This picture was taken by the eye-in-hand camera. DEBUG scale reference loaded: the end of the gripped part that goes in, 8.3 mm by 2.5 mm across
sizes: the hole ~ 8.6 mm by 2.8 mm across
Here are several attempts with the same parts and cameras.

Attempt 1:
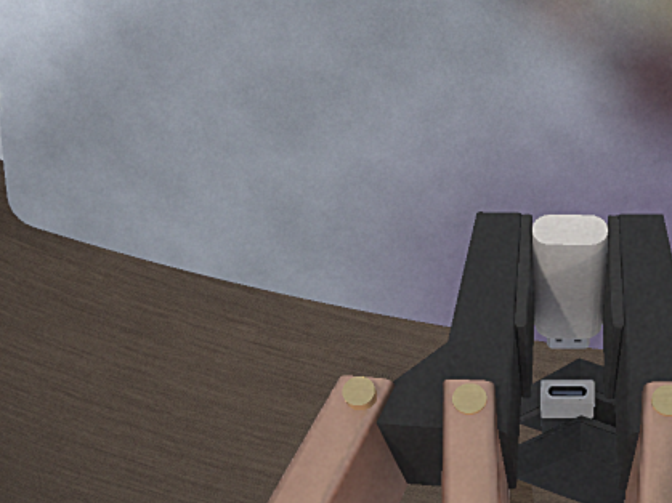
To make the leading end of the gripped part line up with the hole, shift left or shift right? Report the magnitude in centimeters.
0.00 cm
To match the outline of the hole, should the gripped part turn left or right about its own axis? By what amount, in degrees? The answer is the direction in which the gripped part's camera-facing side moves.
0.0 degrees
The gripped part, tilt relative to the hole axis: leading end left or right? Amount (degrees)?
0.0 degrees
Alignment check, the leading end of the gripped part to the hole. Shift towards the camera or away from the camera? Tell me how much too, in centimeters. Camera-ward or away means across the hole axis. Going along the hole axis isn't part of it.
0.00 cm
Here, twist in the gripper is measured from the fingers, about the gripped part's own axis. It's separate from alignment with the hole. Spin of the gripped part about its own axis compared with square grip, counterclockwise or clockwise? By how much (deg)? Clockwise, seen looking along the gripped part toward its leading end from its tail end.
0.0 degrees
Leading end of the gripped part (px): (568, 343)
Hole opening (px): (567, 391)

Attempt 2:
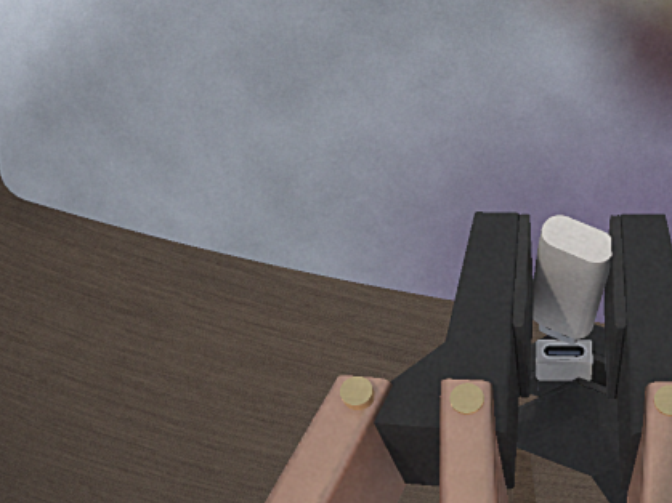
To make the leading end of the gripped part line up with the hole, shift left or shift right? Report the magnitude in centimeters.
Right, 0.13 cm
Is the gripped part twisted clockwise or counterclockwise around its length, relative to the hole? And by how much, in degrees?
Clockwise, 22.7 degrees
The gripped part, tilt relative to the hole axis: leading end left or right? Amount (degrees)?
Left, 5.3 degrees
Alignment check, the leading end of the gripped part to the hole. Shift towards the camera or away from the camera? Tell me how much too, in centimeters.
Away, 0.08 cm
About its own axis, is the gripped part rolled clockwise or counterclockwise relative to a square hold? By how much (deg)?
Clockwise, 22.9 degrees
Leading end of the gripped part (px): (558, 333)
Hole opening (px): (564, 351)

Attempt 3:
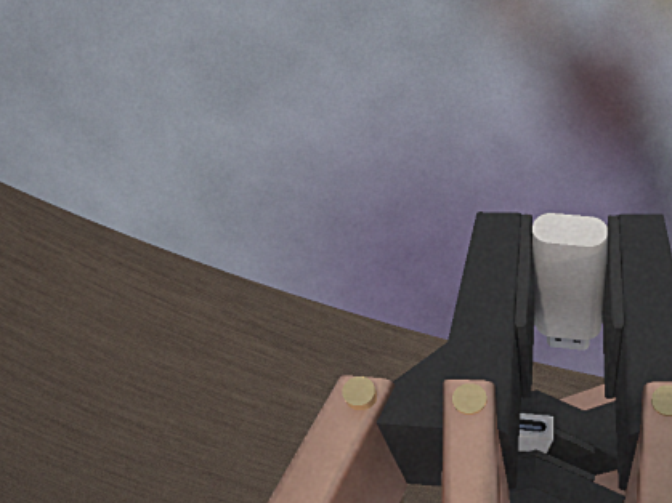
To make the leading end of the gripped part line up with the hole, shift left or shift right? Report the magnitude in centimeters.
Left, 0.17 cm
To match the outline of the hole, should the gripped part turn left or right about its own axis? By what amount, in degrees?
Right, 6.4 degrees
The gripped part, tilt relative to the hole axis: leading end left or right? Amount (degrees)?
Right, 10.5 degrees
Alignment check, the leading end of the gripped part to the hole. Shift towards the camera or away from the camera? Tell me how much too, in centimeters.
Towards, 0.92 cm
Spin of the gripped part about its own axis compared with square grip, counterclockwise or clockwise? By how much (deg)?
Clockwise, 6.4 degrees
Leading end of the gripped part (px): (568, 343)
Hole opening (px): (526, 425)

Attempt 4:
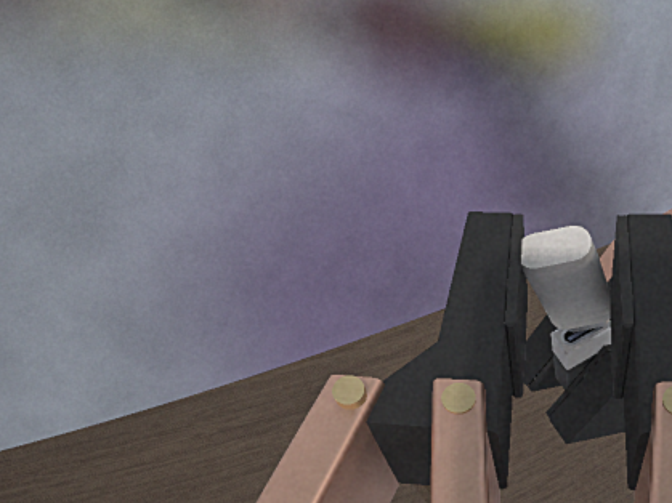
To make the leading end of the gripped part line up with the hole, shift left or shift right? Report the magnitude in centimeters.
Left, 0.12 cm
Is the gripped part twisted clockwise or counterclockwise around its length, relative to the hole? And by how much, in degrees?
Clockwise, 25.7 degrees
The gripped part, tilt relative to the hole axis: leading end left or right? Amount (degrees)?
Right, 8.9 degrees
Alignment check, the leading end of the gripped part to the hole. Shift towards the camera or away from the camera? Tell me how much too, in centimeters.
Towards, 0.08 cm
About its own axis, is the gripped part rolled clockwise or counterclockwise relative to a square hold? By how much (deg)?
Counterclockwise, 8.3 degrees
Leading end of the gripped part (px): (588, 324)
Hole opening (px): (582, 329)

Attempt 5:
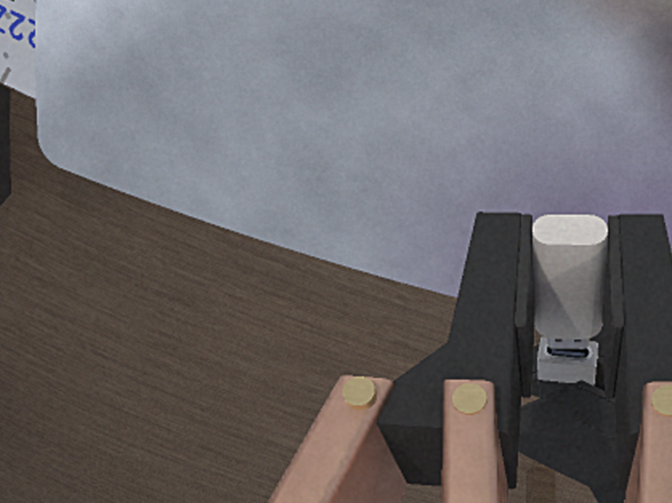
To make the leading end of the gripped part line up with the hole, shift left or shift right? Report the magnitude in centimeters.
0.00 cm
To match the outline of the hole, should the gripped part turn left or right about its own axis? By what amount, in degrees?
Left, 5.9 degrees
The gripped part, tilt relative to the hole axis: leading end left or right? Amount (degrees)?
0.0 degrees
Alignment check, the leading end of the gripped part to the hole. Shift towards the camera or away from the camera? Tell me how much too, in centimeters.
0.00 cm
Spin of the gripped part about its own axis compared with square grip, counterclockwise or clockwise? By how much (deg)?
0.0 degrees
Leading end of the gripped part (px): (568, 344)
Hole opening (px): (567, 351)

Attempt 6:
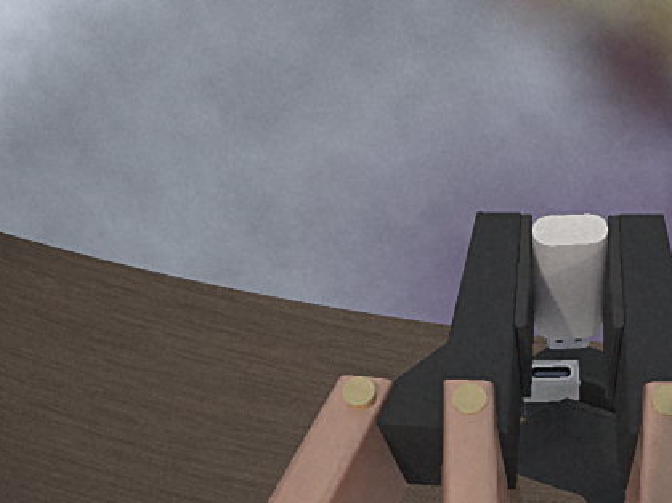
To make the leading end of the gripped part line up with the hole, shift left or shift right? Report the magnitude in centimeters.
Left, 0.36 cm
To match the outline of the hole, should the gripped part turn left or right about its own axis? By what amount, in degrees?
Left, 1.7 degrees
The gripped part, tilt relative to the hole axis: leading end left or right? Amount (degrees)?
0.0 degrees
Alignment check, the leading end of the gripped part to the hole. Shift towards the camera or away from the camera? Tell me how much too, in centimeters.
Towards, 0.08 cm
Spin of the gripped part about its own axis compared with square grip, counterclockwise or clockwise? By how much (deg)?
Counterclockwise, 4.3 degrees
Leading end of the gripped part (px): (568, 343)
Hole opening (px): (550, 372)

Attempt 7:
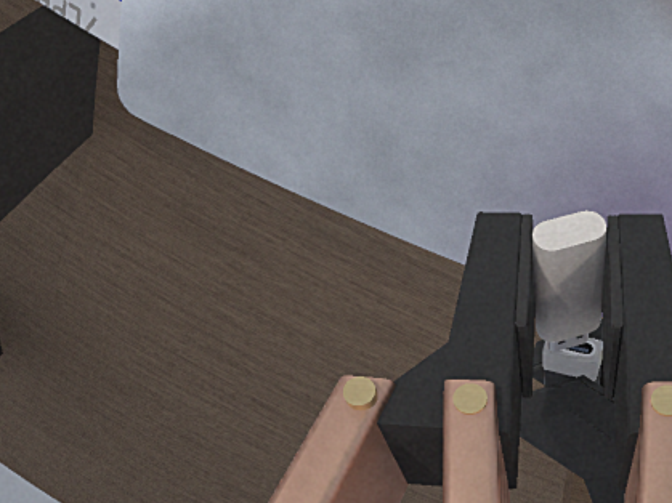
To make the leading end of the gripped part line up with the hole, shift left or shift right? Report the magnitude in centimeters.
Right, 0.10 cm
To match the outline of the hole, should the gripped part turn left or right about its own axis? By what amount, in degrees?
Left, 34.9 degrees
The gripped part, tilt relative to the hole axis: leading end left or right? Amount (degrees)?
0.0 degrees
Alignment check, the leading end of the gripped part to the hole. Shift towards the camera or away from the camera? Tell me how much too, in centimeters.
Away, 0.36 cm
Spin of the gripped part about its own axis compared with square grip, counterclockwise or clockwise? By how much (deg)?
Counterclockwise, 20.0 degrees
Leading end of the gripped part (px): (568, 343)
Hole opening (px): (573, 345)

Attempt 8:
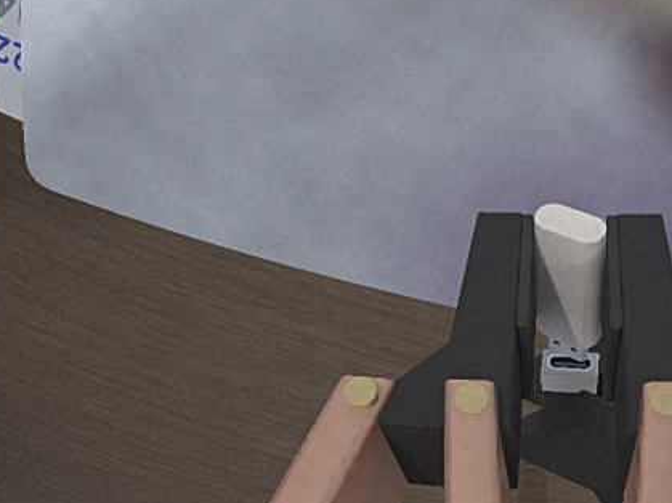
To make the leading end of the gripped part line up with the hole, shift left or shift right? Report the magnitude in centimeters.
Right, 0.05 cm
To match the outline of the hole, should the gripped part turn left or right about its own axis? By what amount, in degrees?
Right, 23.1 degrees
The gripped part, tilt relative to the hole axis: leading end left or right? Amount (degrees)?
0.0 degrees
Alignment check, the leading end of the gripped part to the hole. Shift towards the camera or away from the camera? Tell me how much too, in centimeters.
Away, 0.31 cm
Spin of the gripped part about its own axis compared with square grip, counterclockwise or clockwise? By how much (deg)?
Clockwise, 26.6 degrees
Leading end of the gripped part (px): (567, 351)
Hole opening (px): (570, 362)
